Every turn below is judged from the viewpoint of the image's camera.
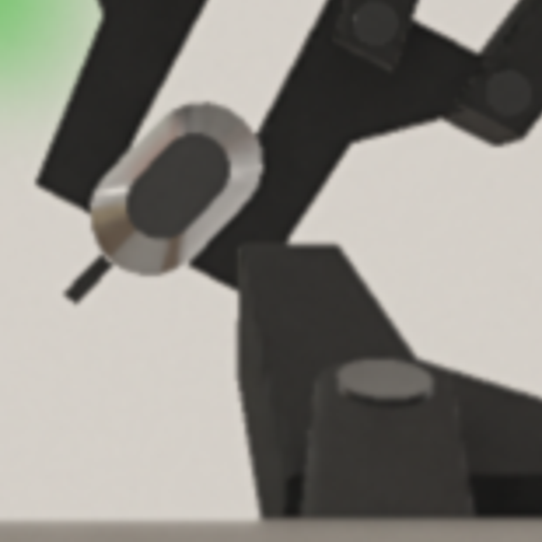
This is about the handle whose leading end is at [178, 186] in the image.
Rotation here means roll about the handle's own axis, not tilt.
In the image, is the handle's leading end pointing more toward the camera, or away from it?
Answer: toward
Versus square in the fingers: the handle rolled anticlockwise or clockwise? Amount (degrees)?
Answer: clockwise, 16°
